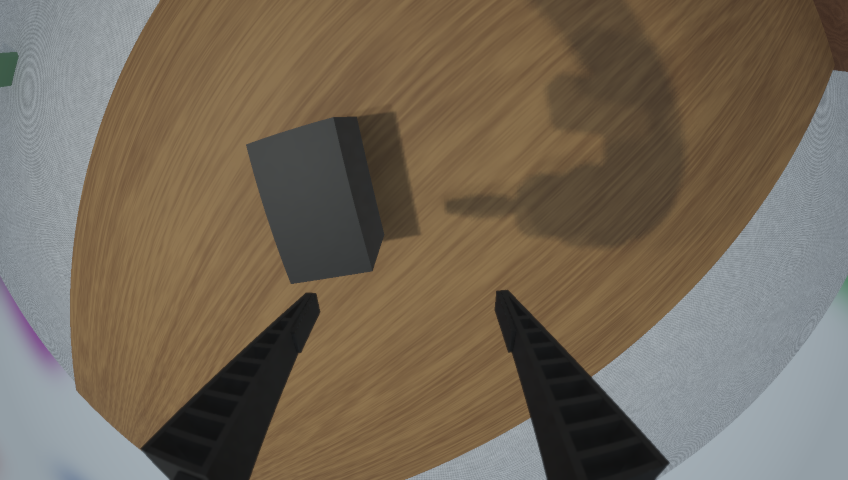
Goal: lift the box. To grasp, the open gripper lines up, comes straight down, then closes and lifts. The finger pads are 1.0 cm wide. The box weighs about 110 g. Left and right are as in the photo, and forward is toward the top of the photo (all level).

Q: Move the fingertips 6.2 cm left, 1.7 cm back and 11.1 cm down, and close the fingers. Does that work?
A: Yes

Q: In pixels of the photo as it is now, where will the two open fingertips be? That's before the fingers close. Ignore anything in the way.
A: (290, 241) and (382, 239)

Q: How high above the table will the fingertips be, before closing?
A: 3.3 cm
